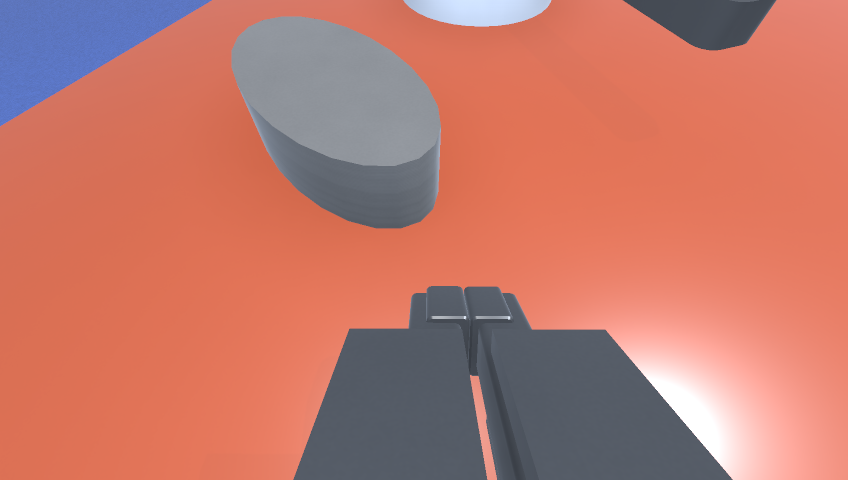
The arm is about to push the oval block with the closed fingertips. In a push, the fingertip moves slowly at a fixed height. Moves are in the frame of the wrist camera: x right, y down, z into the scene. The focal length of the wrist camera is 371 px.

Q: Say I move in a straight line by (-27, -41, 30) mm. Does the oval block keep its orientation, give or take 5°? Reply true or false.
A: true

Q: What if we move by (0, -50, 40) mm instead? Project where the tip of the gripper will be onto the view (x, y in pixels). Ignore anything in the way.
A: (451, 163)

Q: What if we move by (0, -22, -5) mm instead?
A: (464, 233)

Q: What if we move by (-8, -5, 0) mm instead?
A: (432, 295)

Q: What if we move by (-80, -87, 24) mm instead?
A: (220, 42)
